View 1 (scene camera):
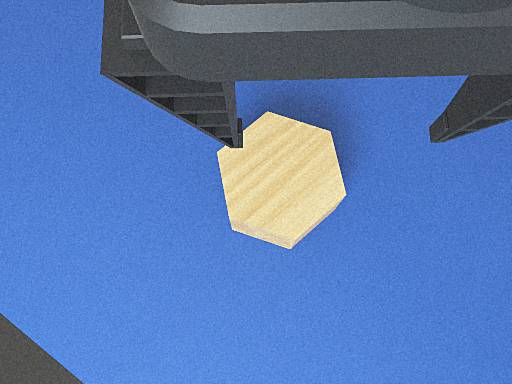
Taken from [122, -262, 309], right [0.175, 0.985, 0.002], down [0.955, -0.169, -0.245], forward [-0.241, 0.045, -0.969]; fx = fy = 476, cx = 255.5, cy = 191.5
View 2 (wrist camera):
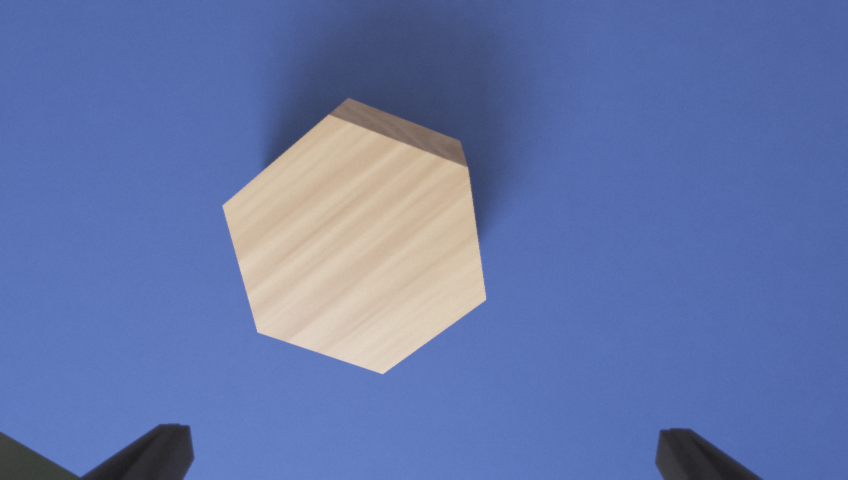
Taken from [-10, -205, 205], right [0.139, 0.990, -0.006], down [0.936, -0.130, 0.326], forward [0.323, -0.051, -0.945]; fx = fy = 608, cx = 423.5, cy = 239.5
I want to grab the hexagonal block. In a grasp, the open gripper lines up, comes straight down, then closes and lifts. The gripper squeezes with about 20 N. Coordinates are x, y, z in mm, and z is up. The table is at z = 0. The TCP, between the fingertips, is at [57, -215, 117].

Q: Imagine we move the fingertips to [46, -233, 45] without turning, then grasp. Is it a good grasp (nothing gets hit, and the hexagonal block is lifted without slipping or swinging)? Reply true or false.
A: false
